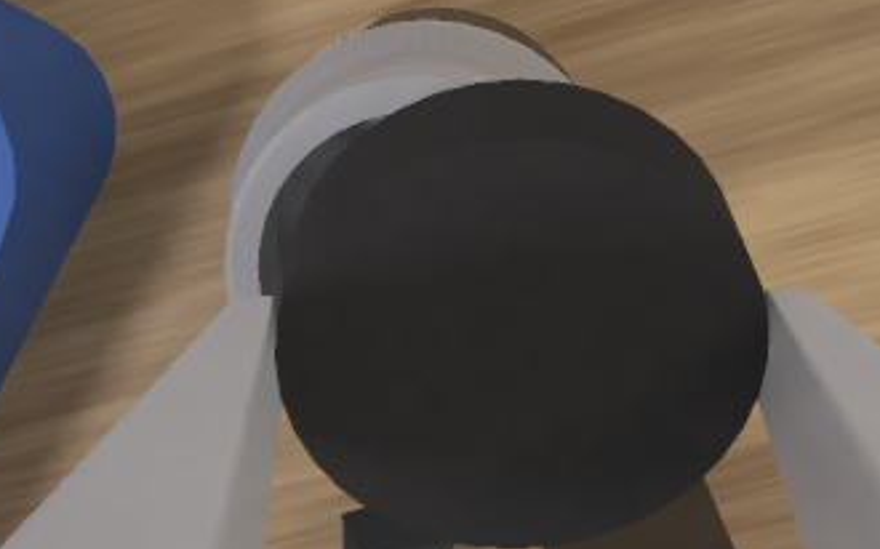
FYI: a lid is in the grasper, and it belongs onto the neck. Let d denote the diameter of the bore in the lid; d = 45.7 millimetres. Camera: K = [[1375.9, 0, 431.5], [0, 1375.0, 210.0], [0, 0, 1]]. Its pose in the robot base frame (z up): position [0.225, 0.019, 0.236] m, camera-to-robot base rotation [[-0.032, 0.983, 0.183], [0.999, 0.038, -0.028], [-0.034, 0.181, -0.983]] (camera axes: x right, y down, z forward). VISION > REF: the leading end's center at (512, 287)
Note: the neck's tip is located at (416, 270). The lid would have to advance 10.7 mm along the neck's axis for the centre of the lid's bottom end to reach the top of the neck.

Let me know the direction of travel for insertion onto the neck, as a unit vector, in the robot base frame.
[0.00, 0.00, -1.00]

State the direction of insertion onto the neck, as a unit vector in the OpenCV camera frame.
[0.03, -0.18, 0.98]

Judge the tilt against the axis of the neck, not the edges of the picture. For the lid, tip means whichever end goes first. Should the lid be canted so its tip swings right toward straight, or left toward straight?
Right

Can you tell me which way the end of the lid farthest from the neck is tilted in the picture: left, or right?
Right

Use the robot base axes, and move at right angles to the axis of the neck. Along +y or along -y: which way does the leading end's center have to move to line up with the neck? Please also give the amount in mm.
-y, 10.7 mm

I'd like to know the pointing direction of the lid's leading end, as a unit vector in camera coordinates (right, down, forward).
[-0.01, -0.48, 0.88]

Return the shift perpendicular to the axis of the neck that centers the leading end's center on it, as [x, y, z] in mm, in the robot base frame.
[1.1, -10.7, 0.0]

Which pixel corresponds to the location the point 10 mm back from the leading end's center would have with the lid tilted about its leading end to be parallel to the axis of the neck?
(515, 310)

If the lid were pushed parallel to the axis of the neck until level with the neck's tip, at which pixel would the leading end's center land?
(510, 265)

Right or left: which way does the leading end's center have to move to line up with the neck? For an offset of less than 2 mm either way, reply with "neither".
Left

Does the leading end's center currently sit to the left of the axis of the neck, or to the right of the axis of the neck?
Right

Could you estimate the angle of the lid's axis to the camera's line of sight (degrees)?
31.9°

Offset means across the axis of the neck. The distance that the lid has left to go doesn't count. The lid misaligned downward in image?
No

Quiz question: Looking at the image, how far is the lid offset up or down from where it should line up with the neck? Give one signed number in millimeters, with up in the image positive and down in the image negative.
+0.7 mm

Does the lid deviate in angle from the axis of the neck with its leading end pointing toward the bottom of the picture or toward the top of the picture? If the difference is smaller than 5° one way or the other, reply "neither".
Up

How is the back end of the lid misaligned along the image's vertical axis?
Tilted down

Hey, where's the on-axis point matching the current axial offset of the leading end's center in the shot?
(412, 293)

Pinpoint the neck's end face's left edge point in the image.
(231, 269)

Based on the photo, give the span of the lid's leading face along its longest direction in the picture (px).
453 px

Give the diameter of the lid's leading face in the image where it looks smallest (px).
384 px

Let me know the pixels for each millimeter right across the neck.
8.7
